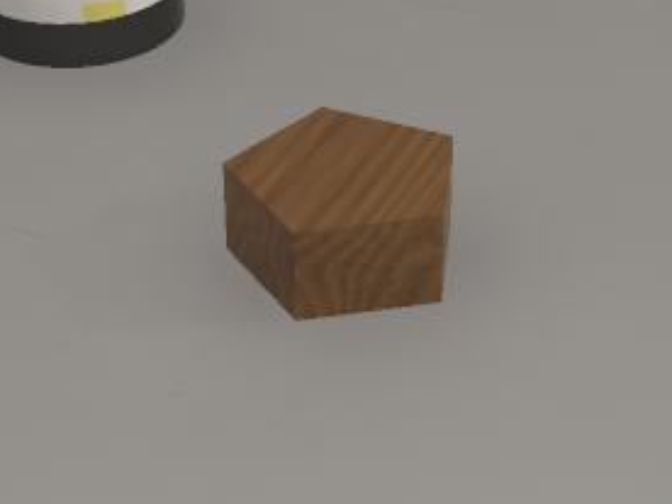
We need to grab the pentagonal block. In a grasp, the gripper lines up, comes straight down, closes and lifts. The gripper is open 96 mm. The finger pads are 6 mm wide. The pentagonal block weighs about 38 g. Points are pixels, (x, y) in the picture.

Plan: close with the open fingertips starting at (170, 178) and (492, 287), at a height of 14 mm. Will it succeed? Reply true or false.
true
